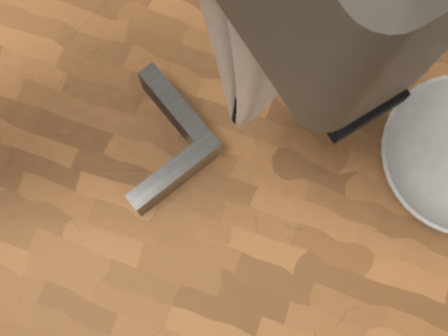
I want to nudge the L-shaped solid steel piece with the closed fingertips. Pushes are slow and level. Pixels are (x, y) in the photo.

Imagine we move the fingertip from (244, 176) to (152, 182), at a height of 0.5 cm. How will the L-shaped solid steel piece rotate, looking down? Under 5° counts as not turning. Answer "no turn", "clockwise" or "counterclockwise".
clockwise
